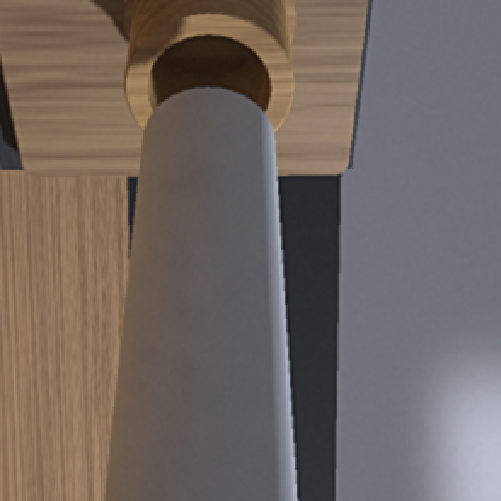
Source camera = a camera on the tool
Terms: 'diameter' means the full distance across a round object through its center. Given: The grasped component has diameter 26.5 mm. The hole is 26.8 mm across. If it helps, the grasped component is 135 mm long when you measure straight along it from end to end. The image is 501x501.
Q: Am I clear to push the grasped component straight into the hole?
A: Yes. It's lined up and straight, so slide it straight in.
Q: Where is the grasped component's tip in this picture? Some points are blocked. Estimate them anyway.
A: (208, 144)
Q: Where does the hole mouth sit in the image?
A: (209, 90)
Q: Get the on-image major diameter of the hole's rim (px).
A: 124
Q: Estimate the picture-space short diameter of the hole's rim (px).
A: 107
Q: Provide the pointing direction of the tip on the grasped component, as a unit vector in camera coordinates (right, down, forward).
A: [0.00, -0.72, 0.69]
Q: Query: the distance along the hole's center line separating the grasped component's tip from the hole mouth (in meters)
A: 0.0194
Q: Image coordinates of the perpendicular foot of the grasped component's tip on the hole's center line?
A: (209, 145)
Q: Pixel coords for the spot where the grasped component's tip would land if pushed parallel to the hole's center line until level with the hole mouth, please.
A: (209, 90)
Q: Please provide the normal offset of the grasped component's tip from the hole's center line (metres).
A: 0.0000
